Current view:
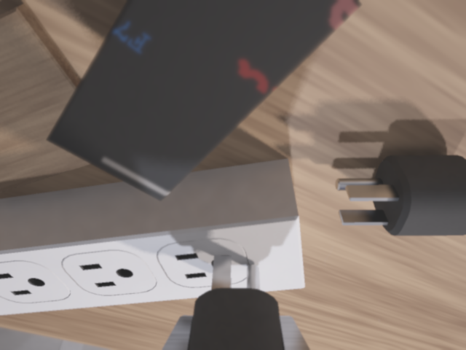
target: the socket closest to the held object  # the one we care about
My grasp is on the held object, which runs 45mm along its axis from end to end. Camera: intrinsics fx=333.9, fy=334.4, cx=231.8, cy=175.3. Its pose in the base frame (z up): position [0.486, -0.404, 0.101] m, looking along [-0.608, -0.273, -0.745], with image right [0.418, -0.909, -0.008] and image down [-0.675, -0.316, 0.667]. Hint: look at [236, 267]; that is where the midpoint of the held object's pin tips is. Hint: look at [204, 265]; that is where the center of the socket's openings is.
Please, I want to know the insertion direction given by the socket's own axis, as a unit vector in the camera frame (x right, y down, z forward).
[0.01, -0.67, 0.75]
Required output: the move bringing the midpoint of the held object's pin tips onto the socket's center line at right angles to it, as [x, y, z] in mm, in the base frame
[-5.1, 11.0, 0.0]
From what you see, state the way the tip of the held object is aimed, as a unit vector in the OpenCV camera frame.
[0.02, -0.58, 0.81]
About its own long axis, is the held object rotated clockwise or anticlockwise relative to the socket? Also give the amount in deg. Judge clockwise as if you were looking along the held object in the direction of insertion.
10 degrees clockwise
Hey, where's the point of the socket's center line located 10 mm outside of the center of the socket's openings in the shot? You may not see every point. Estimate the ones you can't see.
[202, 289]
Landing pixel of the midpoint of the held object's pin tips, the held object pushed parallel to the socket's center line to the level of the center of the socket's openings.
[236, 265]
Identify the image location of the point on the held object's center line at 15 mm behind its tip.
[236, 303]
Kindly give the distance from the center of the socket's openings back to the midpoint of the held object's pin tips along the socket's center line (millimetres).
1.0
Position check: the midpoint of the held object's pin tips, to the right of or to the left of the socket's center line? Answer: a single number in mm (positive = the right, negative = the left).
12.1
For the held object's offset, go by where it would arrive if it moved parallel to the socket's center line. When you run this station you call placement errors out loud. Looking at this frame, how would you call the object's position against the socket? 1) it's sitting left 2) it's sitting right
2
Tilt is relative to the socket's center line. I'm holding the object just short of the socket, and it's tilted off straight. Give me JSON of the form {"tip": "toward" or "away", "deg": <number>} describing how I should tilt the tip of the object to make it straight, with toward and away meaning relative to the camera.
{"tip": "toward", "deg": 6}
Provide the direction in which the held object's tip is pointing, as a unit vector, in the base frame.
[-0.10, -0.06, -0.99]
